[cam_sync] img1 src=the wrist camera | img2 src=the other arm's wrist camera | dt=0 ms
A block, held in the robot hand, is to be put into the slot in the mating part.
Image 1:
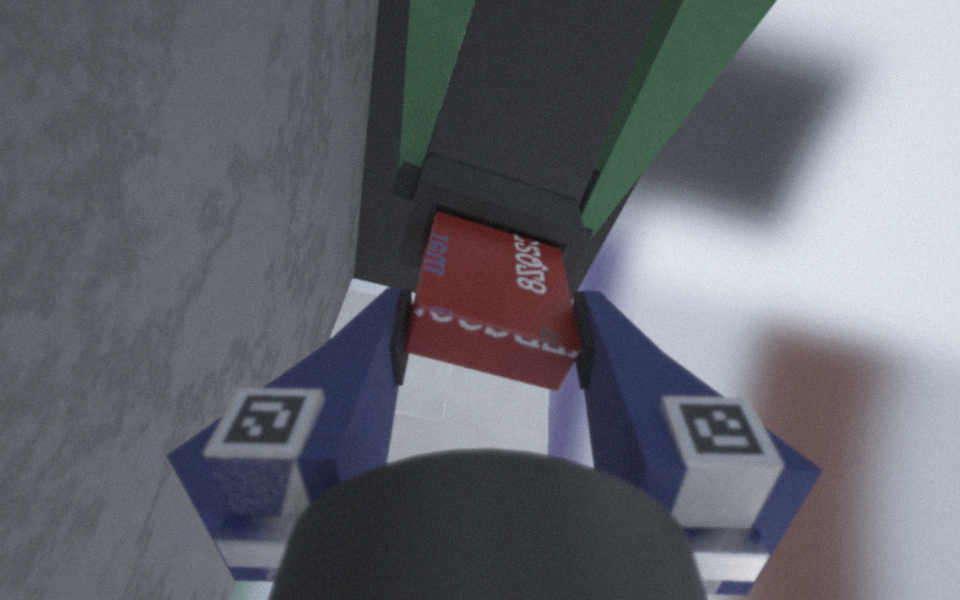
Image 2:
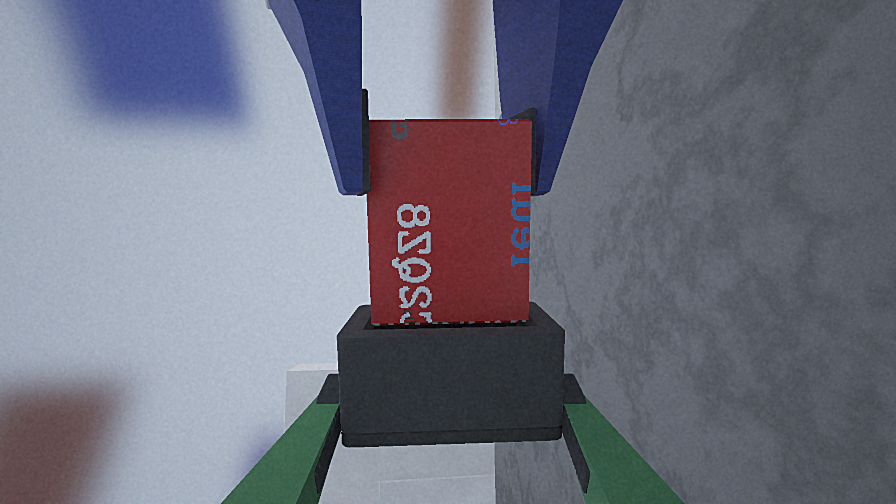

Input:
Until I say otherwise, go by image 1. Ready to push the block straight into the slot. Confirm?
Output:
Yes. It's lined up and straight, so guide it straight in.
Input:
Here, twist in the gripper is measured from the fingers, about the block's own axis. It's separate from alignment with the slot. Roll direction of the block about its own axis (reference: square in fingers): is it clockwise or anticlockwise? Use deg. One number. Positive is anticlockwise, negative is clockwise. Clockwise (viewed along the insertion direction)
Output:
-18
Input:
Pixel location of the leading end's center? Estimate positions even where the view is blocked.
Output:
(491, 249)
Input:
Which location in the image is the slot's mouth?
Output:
(491, 248)
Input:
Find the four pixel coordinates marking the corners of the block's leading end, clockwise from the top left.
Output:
(438, 213), (556, 249), (540, 282), (427, 249)
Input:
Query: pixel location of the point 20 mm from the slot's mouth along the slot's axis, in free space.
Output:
(491, 276)
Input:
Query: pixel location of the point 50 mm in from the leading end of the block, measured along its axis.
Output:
(491, 328)
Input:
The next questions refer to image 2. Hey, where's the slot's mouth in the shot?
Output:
(449, 316)
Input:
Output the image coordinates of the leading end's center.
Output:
(449, 316)
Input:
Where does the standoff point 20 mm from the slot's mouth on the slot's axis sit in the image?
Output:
(449, 256)
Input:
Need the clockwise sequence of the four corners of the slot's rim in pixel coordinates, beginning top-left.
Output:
(379, 310), (516, 307), (530, 324), (370, 327)
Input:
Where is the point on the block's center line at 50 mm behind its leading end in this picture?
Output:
(447, 161)
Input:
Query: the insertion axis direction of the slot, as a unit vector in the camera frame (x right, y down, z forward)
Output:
[0.01, 0.99, 0.12]
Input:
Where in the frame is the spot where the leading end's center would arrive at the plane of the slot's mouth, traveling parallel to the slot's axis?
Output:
(449, 316)
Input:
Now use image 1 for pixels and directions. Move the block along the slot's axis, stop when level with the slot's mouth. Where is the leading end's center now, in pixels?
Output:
(491, 249)
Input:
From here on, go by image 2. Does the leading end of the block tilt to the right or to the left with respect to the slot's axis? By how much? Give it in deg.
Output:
0 deg
